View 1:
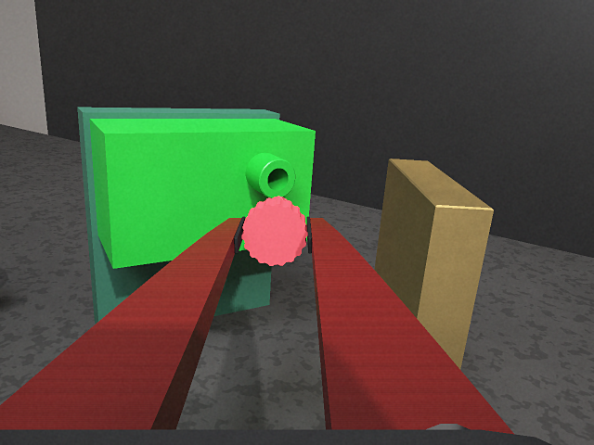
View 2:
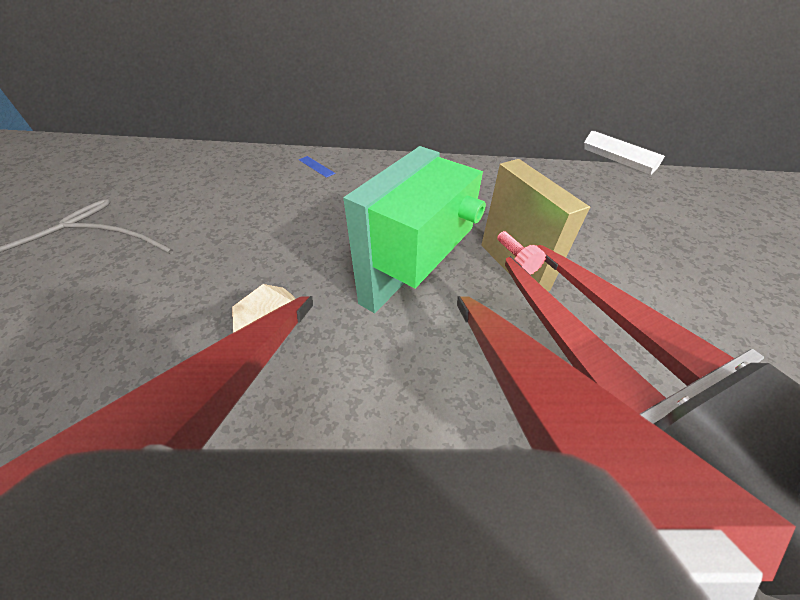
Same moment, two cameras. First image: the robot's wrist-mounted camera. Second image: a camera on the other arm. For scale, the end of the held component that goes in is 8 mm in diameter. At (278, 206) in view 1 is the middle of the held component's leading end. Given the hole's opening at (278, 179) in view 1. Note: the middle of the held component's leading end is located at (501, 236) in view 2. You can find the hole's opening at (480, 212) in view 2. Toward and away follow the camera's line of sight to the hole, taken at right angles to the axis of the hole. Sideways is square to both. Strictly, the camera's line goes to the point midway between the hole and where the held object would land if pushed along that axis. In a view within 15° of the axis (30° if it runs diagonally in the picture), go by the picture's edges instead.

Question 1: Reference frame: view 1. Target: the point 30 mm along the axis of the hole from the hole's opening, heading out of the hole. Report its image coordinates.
(316, 199)
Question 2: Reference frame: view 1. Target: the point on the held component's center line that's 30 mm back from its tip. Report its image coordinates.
(275, 232)
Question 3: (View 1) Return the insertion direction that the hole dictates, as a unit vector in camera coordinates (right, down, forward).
[-0.49, -0.31, 0.82]
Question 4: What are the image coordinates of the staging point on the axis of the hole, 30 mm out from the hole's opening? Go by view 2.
(518, 227)
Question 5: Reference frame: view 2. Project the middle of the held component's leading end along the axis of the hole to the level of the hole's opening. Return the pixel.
(472, 224)
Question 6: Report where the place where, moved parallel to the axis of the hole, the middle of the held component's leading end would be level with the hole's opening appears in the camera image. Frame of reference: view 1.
(252, 189)
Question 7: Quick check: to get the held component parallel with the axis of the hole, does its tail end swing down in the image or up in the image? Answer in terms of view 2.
Up
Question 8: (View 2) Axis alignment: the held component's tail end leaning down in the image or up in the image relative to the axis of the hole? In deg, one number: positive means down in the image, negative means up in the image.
15
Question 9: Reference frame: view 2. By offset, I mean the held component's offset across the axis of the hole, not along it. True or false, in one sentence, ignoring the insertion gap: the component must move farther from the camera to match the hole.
True, it must move farther from the camera.
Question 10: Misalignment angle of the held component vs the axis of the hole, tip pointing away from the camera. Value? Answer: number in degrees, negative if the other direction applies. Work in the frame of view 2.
26
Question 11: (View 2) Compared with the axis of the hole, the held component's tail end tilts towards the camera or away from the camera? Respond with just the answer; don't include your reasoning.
Towards
